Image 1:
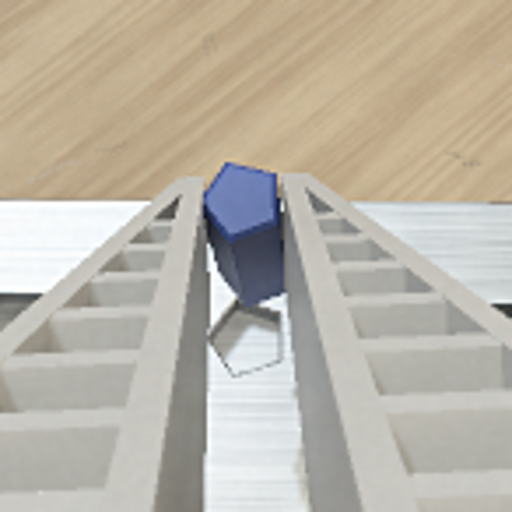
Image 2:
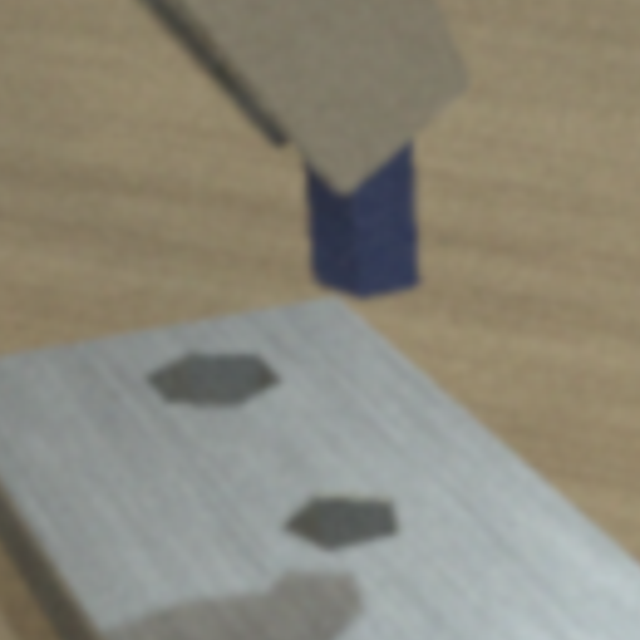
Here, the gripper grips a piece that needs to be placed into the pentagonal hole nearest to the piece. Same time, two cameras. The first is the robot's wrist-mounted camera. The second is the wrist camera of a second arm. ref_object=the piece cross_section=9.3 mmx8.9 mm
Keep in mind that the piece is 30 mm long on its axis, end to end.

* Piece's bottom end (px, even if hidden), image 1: (257, 273)
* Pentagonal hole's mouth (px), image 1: (247, 336)
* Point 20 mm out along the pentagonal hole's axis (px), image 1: (244, 302)
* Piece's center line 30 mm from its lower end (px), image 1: (241, 199)
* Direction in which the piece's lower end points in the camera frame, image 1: [0.06, 0.40, 0.91]
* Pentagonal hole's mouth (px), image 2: (342, 518)
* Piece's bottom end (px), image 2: (369, 283)
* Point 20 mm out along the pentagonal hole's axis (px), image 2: (333, 322)
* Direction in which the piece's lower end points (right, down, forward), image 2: [-0.04, 0.88, 0.47]
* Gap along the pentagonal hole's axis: 23.9 mm
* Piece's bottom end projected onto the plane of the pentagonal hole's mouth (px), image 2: (377, 519)
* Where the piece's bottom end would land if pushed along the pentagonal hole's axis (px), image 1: (258, 317)
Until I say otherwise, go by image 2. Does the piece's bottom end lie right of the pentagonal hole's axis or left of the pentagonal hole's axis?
Right
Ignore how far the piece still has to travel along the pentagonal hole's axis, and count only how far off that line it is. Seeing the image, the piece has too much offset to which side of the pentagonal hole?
The right
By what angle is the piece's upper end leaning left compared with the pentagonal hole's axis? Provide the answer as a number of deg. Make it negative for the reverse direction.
1
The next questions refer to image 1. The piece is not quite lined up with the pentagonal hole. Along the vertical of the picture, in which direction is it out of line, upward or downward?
Upward
